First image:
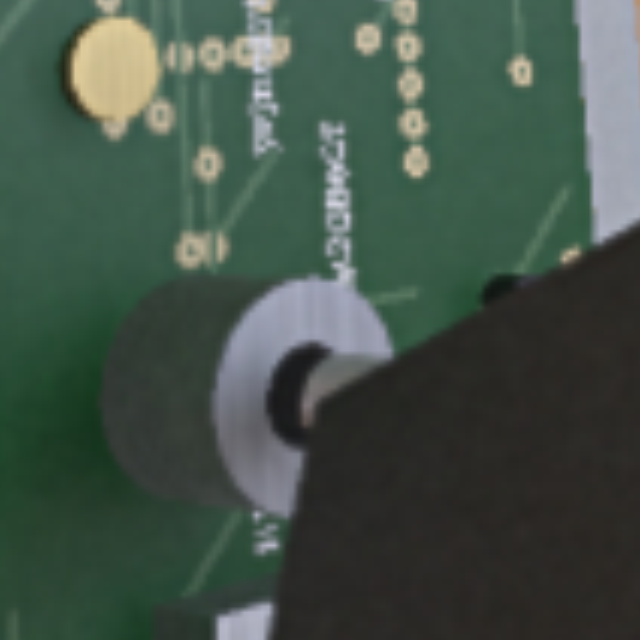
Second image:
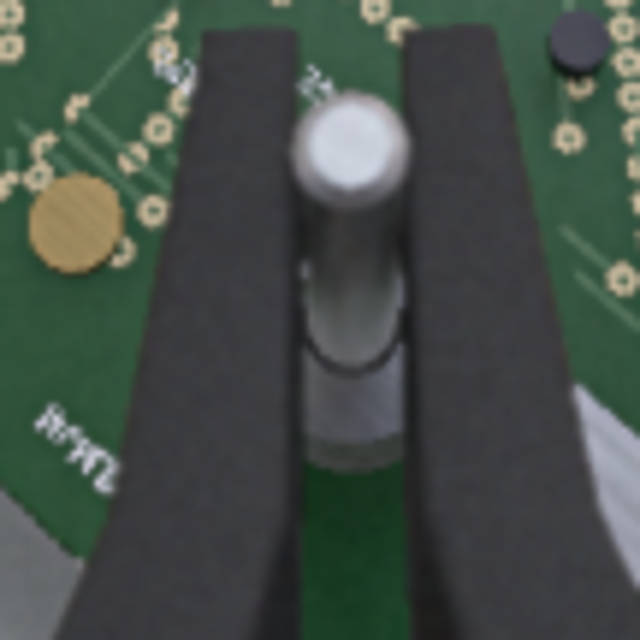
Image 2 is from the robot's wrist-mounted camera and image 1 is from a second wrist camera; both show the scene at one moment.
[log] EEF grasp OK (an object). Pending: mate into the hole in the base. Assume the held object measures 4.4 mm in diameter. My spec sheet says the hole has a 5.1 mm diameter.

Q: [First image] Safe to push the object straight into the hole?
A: Yes. It's lined up and straight, so guide it straight in.
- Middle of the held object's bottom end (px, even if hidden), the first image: [332, 400]
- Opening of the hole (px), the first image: [308, 396]
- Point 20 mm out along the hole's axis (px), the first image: [579, 421]
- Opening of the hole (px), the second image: [352, 326]
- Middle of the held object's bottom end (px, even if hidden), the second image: [352, 320]
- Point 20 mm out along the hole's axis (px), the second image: [351, 238]
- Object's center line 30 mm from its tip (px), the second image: [350, 173]
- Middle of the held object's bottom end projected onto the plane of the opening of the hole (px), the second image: [352, 328]
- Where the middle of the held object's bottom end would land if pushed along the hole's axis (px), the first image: [307, 398]
